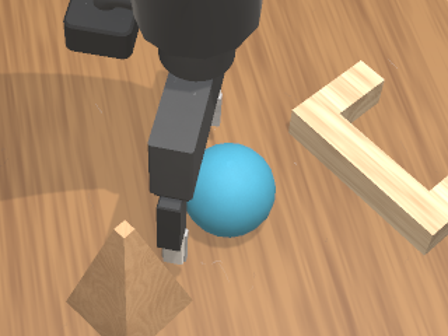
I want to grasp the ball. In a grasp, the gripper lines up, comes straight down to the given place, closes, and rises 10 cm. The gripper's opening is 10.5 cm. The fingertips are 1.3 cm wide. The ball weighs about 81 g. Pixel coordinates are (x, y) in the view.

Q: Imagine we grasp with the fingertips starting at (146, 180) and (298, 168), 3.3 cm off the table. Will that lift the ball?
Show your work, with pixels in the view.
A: Way in: clear.
The fingers overlap it by 3.0 cm from their tips.
Width at the pads: 6.2 cm
Once gripped, the pads press on it about 10° from head-on.
Weight: about 81 g
Center of mass: (228, 189), 1.2 cm horizontally from the middle of where it's gripped
The pads can hold that.
Answer: Yes
